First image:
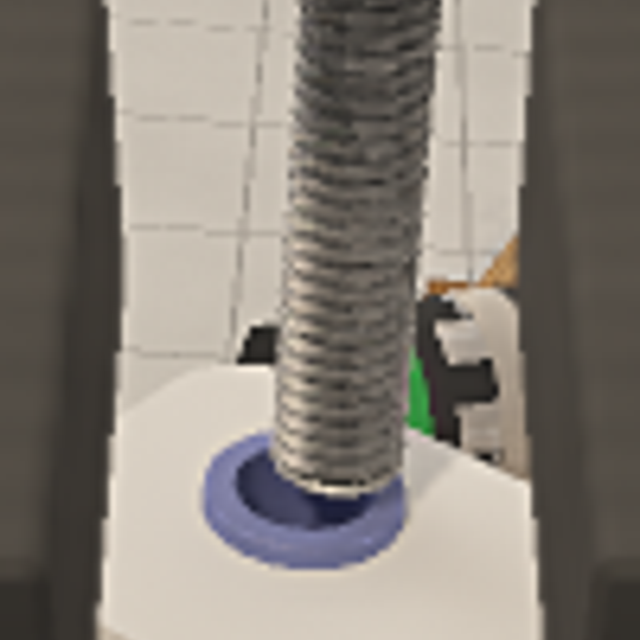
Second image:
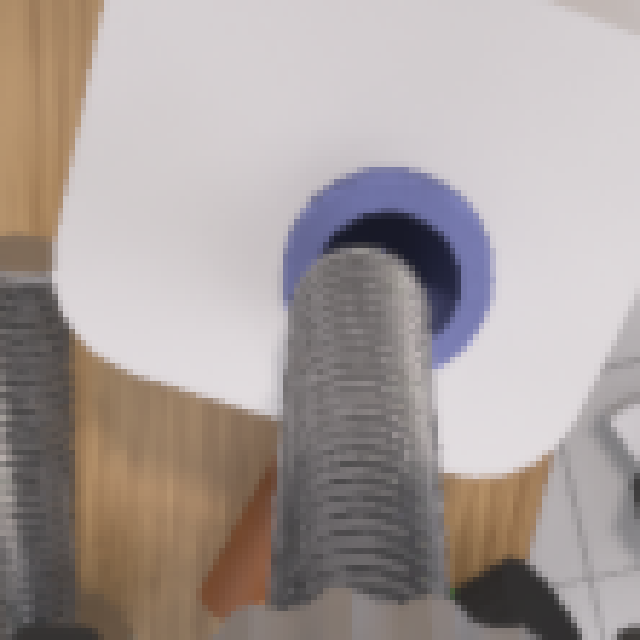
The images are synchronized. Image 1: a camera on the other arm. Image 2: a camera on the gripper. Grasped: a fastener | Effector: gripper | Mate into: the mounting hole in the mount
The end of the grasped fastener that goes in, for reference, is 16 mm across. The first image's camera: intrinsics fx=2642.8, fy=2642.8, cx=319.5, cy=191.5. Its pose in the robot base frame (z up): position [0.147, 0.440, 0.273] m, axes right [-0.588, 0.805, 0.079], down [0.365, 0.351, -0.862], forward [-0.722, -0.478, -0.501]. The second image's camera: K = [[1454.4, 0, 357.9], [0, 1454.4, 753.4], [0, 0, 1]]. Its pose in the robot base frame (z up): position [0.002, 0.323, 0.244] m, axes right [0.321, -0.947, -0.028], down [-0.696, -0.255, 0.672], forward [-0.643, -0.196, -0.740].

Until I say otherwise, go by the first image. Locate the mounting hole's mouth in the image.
(305, 486)

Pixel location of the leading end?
(336, 460)

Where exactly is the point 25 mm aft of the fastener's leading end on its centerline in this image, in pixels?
(349, 280)

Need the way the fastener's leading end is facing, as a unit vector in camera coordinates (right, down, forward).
[-0.06, 0.87, 0.48]

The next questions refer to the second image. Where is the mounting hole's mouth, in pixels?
(387, 284)

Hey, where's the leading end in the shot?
(359, 311)

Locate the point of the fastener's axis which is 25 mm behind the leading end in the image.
(359, 425)

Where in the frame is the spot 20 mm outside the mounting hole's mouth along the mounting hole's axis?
(385, 368)

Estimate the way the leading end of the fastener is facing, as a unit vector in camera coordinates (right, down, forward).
[0.00, -0.68, 0.73]

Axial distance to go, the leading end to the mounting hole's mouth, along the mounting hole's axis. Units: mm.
3.7 mm

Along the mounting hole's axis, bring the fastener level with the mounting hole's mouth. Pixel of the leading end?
(359, 296)

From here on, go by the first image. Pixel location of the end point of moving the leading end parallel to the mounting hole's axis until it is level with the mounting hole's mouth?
(334, 485)

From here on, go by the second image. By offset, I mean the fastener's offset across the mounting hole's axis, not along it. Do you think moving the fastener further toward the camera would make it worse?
No

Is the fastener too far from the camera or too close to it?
Too far from the camera, by 1.6 mm.

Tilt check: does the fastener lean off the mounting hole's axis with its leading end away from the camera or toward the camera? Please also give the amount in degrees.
1° toward

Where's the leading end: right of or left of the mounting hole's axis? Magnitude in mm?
3.1 mm left

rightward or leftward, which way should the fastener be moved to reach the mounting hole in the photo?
rightward

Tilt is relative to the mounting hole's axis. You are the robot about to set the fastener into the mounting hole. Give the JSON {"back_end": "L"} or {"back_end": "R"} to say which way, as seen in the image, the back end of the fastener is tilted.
{"back_end": "R"}

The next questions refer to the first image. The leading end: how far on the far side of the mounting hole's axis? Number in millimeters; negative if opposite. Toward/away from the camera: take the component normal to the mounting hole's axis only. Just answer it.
0.7

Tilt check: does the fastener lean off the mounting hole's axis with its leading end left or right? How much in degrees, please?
1° right

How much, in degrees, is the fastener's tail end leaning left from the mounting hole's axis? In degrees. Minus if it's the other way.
1

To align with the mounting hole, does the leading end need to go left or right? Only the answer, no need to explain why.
Left
